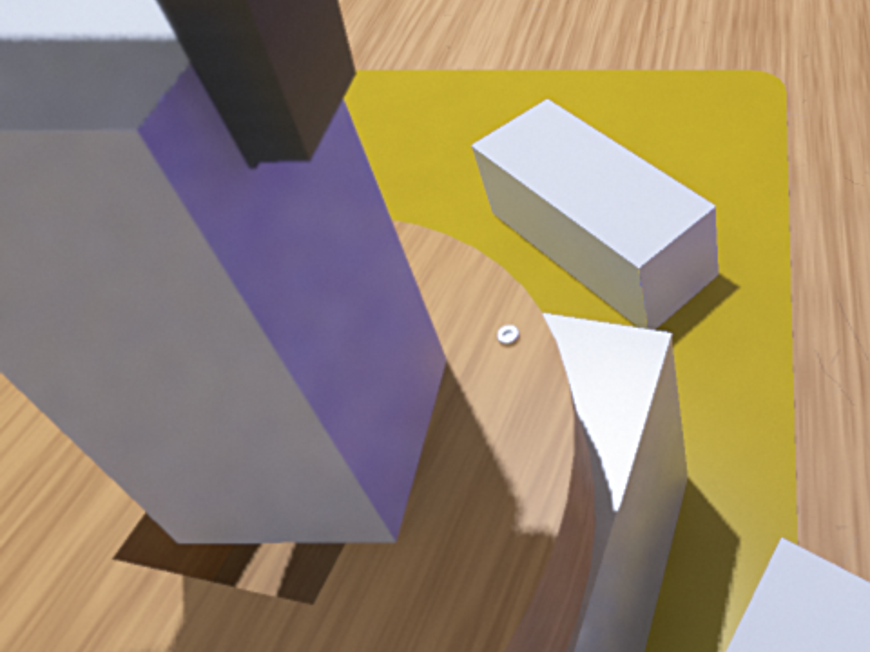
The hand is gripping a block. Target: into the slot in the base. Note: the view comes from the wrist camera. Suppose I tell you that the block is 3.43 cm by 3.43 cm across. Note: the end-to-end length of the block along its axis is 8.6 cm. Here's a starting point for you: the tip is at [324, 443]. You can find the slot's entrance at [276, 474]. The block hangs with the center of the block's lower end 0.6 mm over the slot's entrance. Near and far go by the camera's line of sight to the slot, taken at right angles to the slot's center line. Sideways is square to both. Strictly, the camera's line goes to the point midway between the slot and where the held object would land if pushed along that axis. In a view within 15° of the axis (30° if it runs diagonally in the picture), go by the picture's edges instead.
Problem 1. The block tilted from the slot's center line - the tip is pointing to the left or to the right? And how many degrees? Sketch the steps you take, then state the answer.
Tip at [324, 443]
50 mm back along its center line: [201, 252]
If it were straight, that would be at [192, 252]
The difference has a component of 7.4 px to the right
At about 8.7 px/mm, that's 7.4 / 8.7 = 0.9 mm
Its top leans asin(0.9 / 50) = 1° that way, so its tip points to the left
Answer: Left, 1 degree

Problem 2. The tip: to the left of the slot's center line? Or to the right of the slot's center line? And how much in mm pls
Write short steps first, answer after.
Tip at [324, 443], slot at [276, 474]
Gap along the axis ≈ 0.6 mm
Pushed straight in, it lands at [325, 445]
Its miss has a component of 57.3 px to the right
Scale that way ≈ 6.83 px/mm
Offset = 57.3 / 6.83 = 8.4 mm
Answer: Right, 8.4 mm

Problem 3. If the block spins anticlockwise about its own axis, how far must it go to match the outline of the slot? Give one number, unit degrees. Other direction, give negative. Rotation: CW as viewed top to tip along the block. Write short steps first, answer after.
Across its tip, its midline runs from [225, 444] to [423, 442]
Matched to the slot, that would run from [235, 425] to [416, 462]
So it's rolled about 12° anticlockwise
Answer: -12
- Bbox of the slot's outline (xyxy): [111, 370, 420, 605]
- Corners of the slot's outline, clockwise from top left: [246, 370], [420, 401], [313, 605], [111, 559]
